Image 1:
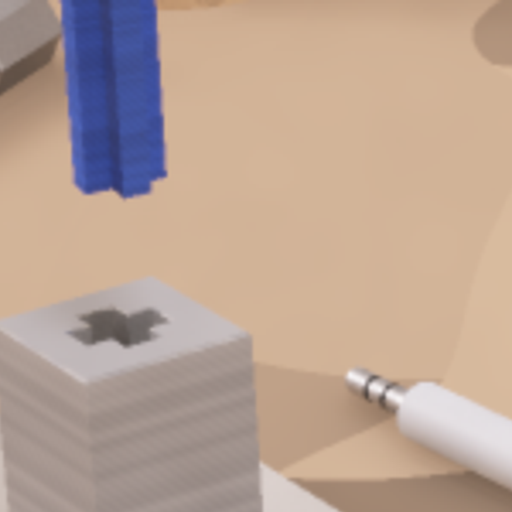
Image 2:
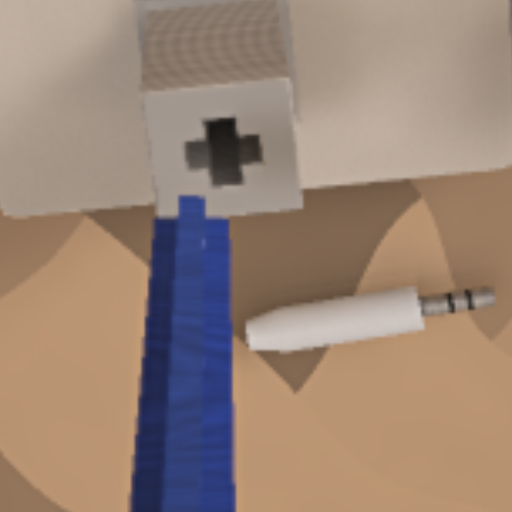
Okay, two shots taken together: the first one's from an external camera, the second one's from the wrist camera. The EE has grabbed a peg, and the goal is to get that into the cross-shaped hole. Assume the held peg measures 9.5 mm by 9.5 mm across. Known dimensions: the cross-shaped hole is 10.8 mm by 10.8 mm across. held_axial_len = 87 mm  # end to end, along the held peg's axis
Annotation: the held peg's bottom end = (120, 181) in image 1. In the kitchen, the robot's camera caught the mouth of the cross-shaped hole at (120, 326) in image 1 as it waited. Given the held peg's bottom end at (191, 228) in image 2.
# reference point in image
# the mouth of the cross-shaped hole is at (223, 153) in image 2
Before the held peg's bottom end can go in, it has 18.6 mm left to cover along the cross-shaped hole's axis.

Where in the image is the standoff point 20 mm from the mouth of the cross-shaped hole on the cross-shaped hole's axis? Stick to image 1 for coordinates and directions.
(106, 156)

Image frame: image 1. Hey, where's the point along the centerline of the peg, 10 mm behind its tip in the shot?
(114, 93)

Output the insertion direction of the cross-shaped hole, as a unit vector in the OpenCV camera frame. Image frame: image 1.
[0.04, 0.87, 0.50]

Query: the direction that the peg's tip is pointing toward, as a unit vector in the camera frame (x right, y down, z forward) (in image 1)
[0.03, 0.86, 0.51]

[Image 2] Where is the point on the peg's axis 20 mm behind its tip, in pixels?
(188, 338)

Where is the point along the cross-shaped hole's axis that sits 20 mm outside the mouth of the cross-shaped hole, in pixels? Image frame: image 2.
(227, 238)

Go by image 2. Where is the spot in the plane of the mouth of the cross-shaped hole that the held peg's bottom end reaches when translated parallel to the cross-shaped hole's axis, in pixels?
(191, 150)

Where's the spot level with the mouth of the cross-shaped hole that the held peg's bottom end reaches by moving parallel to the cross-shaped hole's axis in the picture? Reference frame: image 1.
(133, 340)

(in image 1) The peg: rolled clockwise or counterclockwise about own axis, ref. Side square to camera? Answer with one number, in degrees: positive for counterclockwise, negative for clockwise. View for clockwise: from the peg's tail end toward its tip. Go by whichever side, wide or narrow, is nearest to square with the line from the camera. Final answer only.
22

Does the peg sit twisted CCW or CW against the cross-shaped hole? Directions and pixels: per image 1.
It sits twisted 7° CW.

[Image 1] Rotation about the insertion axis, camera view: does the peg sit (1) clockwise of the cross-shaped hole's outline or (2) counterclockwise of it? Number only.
1

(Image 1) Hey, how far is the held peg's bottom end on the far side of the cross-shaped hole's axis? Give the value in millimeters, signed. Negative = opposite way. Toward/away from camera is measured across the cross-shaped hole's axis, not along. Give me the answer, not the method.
-4.3

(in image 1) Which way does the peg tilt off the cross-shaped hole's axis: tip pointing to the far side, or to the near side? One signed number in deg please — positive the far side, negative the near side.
1

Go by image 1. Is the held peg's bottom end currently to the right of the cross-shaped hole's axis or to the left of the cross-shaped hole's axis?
right

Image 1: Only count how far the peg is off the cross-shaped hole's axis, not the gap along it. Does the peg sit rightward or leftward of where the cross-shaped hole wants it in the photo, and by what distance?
Rightward, 1.3 mm
